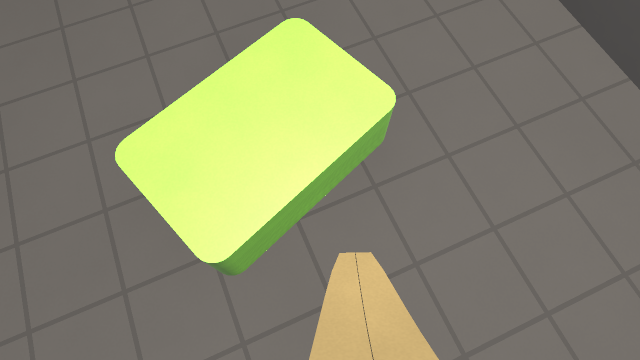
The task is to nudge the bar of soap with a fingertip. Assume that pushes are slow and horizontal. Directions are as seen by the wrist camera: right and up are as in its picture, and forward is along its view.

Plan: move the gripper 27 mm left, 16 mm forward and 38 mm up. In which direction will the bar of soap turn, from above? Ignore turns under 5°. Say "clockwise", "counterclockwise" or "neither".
neither
